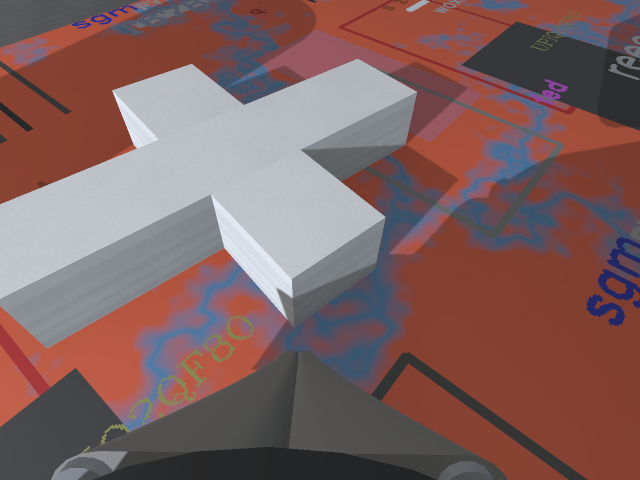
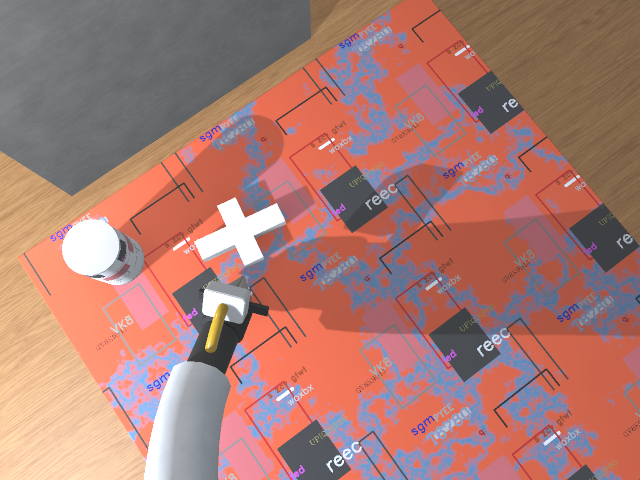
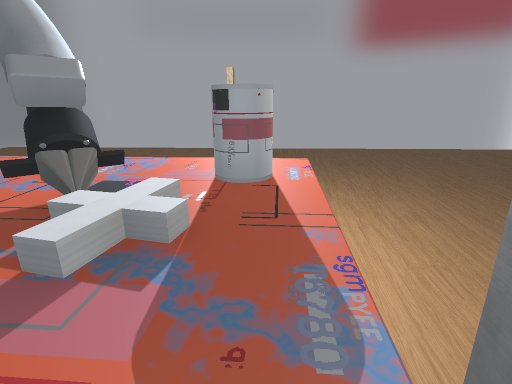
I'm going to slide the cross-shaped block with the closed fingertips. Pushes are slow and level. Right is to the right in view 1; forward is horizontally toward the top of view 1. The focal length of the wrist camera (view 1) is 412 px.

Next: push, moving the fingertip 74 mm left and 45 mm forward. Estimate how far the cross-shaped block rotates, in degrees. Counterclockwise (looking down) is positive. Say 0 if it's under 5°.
-27
